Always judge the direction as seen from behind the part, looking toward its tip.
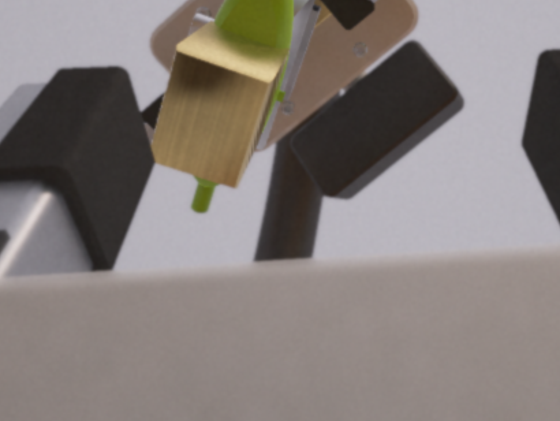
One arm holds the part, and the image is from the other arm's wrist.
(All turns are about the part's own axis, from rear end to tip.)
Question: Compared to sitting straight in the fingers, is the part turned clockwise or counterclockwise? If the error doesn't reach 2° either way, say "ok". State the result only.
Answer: Clockwise
